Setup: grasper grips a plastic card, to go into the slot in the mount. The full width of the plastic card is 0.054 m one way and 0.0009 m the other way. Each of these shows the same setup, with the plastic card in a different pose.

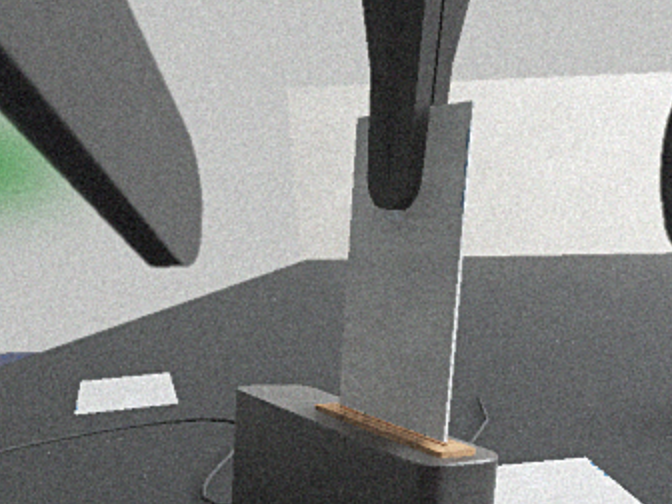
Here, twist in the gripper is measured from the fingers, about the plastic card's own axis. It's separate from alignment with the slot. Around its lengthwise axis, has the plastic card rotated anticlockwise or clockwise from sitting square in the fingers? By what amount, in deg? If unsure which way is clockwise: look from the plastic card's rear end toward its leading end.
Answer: 0 degrees

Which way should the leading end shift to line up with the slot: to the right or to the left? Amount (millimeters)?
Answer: 0.0 mm
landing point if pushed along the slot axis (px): (388, 424)
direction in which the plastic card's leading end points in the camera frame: [-0.08, 0.98, 0.17]

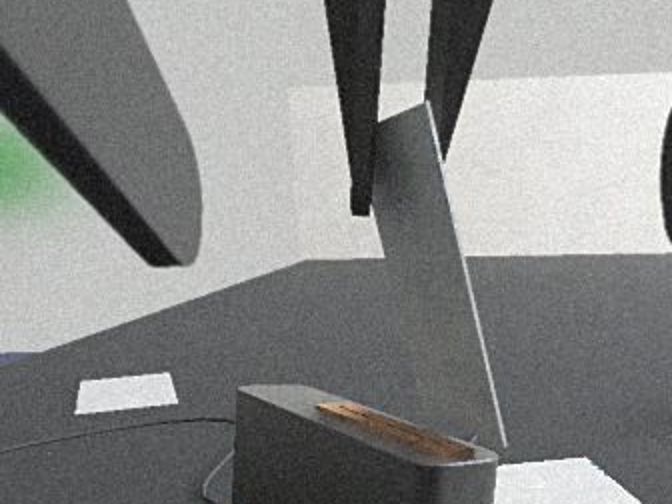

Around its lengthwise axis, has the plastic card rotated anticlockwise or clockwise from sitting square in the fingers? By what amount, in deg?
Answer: 23 degrees anticlockwise

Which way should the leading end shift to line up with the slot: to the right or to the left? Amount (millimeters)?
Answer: 21.0 mm left
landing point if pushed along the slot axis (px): (461, 431)
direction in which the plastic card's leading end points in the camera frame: [0.23, 0.94, 0.27]

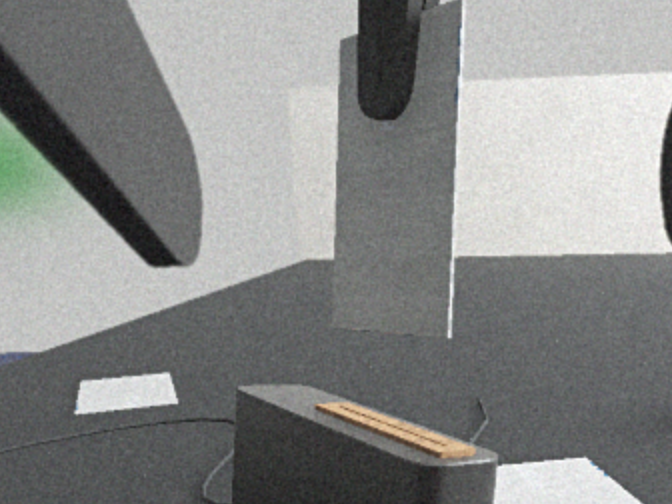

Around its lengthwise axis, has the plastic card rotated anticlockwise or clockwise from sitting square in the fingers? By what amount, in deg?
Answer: 0 degrees

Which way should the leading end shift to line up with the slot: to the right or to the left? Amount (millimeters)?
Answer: 2.3 mm right
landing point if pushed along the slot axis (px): (380, 419)
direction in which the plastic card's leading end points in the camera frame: [-0.04, 0.99, 0.12]

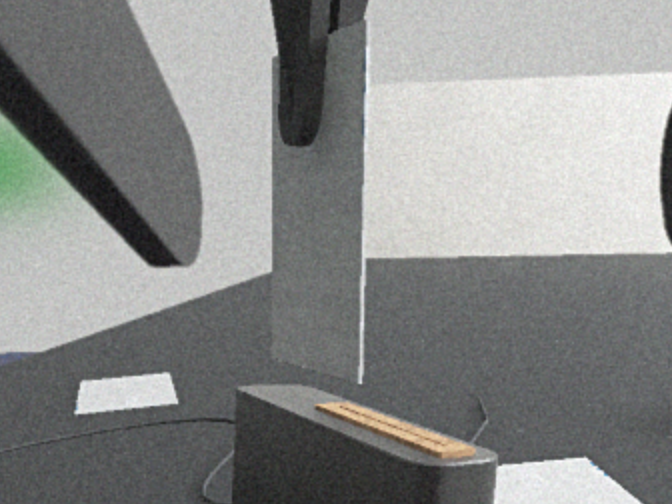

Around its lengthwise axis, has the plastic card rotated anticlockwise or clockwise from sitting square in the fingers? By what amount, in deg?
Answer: 5 degrees anticlockwise

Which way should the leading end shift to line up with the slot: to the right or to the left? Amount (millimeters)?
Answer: 22.0 mm right
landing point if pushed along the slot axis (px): (309, 422)
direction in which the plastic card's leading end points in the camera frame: [-0.04, 0.98, 0.18]

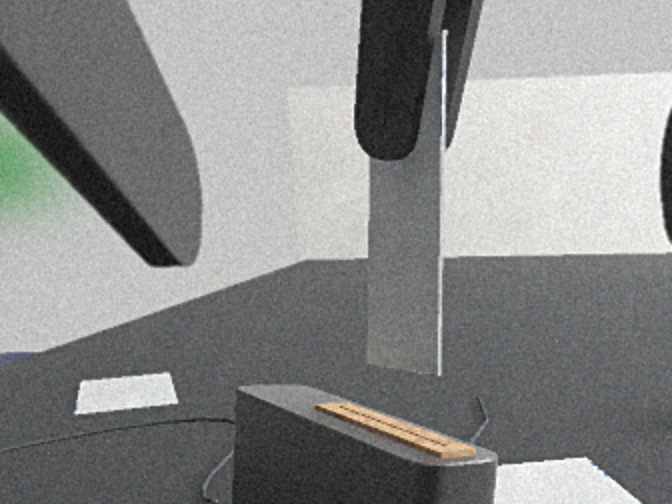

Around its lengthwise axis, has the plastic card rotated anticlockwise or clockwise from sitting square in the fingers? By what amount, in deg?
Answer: 28 degrees clockwise

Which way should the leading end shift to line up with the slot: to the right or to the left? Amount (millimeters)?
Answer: 2.3 mm left
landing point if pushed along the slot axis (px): (396, 423)
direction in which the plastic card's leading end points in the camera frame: [-0.02, 1.00, 0.10]

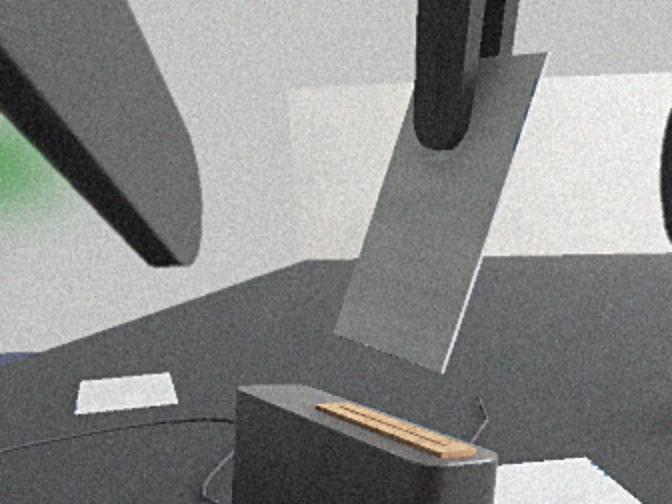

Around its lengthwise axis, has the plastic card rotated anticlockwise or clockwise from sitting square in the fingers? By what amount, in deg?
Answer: 1 degree clockwise

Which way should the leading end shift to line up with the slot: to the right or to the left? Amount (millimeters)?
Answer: 2.7 mm right
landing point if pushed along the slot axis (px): (378, 423)
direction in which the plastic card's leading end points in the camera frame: [-0.32, 0.95, 0.05]

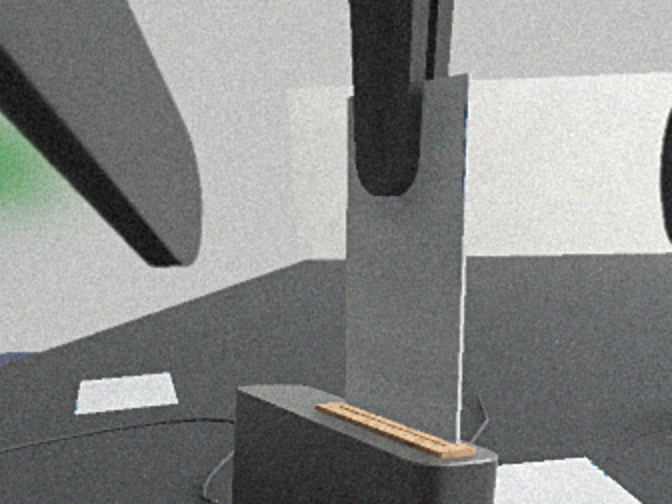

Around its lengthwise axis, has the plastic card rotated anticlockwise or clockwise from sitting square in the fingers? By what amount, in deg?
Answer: 7 degrees clockwise

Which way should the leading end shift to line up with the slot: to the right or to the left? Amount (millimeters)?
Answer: 2.5 mm left
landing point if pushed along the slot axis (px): (396, 435)
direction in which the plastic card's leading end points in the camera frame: [-0.03, 0.98, 0.21]

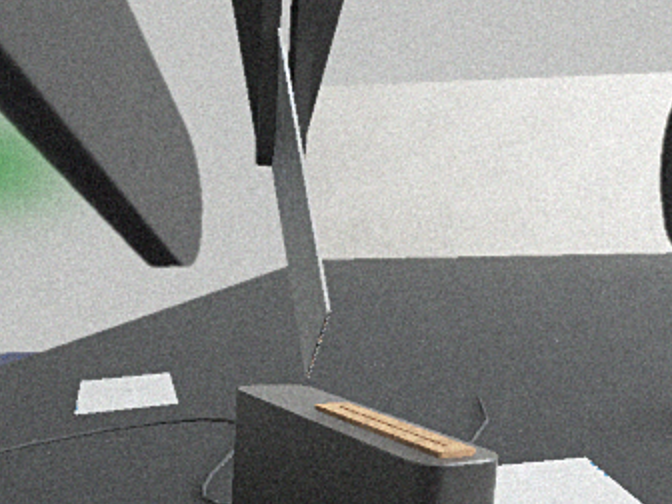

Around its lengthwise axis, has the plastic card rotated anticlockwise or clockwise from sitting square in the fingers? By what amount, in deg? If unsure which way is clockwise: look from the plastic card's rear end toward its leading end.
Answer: 2 degrees clockwise

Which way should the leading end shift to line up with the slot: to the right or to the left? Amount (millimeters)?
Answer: 21.6 mm right
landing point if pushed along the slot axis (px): (313, 416)
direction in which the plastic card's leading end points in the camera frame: [0.19, 0.95, -0.24]
